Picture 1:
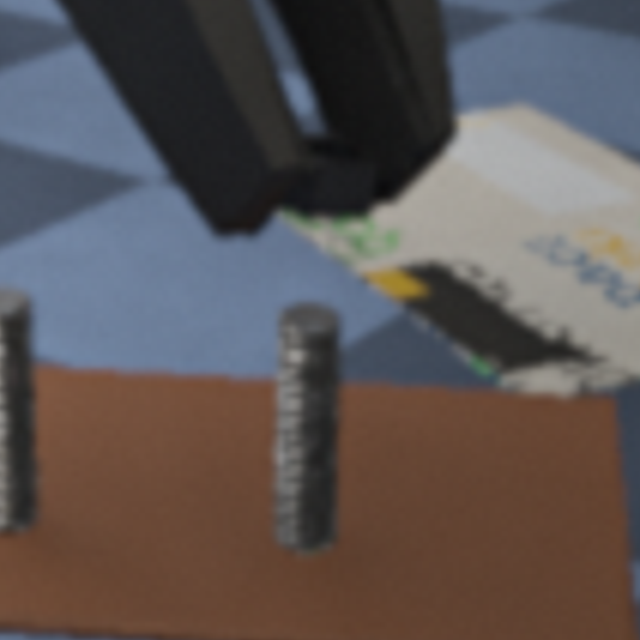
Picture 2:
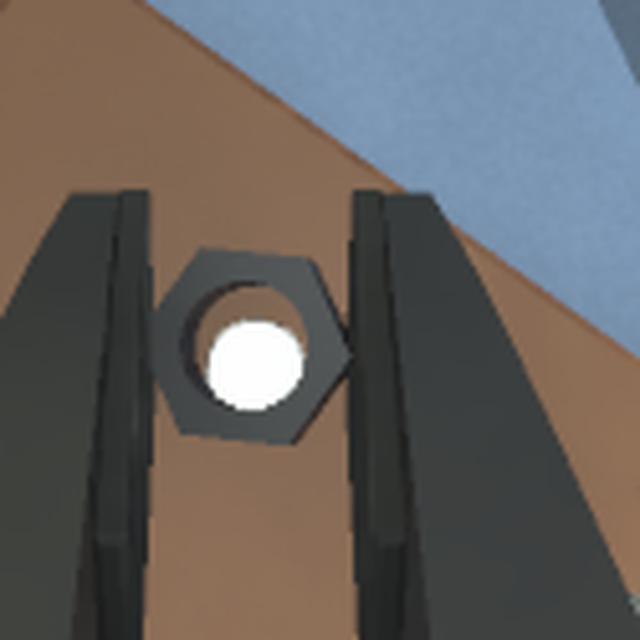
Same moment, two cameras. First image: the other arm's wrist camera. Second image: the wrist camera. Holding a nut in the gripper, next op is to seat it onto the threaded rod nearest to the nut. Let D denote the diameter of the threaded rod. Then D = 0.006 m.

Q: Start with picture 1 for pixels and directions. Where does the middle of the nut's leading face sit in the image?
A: (316, 204)

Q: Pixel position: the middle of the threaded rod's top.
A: (309, 314)

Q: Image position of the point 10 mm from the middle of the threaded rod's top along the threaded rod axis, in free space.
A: (310, 210)

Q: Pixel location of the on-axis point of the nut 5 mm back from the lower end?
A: (324, 149)

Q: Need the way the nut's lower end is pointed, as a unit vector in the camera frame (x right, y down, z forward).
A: [-0.12, 0.95, 0.28]

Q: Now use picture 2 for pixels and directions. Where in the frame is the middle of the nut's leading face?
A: (256, 347)

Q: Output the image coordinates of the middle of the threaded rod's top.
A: (255, 369)

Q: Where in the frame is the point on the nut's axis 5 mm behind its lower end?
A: (243, 345)

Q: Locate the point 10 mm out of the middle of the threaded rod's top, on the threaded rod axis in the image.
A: (256, 367)

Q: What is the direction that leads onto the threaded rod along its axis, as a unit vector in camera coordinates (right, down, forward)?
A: [0.00, 0.13, 0.99]

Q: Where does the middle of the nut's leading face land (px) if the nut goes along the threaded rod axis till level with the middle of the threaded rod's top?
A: (256, 351)

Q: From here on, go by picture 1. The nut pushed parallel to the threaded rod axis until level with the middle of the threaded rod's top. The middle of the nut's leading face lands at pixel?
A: (315, 318)

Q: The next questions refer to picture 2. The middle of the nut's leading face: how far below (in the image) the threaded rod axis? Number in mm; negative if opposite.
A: -1.0
